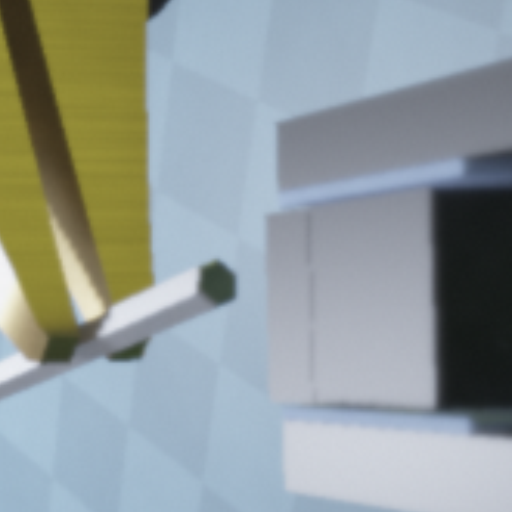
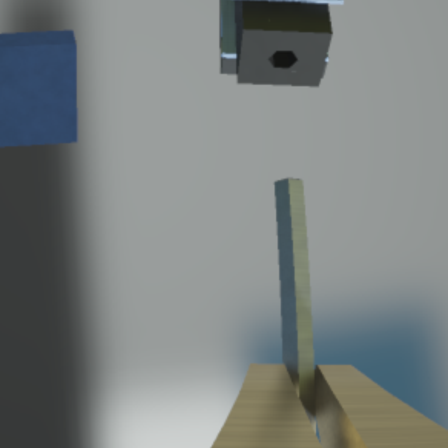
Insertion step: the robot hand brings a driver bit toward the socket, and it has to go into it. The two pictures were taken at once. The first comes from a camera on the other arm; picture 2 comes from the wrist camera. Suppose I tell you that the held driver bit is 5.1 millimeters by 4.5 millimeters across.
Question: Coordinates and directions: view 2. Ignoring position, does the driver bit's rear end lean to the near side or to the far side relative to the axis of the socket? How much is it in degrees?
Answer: 11° to the far side

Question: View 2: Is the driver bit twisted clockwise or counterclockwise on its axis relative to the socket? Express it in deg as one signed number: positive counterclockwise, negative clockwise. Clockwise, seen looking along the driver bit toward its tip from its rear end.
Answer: -20

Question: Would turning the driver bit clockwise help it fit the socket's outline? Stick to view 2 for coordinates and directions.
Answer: No.

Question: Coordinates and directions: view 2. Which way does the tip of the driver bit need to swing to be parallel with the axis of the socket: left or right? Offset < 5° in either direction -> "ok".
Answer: ok

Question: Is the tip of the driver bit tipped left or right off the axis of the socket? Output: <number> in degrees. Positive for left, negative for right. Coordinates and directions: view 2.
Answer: 1

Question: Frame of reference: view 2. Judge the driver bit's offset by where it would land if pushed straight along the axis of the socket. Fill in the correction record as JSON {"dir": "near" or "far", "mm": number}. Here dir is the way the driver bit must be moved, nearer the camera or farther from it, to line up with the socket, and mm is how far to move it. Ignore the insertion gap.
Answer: {"dir": "far", "mm": 3.0}

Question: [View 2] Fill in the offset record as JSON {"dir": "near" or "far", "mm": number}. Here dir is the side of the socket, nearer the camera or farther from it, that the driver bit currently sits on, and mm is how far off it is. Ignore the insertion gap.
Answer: {"dir": "near", "mm": 3.0}
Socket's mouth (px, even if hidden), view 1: (352, 305)
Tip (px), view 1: (218, 282)
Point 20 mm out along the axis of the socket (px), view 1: (243, 310)
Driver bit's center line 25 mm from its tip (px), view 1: (112, 331)
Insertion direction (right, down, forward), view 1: [0.34, 0.00, -0.94]
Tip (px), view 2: (288, 182)
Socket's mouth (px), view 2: (283, 59)
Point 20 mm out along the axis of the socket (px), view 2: (289, 153)
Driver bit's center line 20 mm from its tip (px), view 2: (296, 311)
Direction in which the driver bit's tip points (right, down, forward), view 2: [0.02, -0.91, 0.40]
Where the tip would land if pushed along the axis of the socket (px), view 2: (279, 48)
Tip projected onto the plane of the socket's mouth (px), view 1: (362, 270)
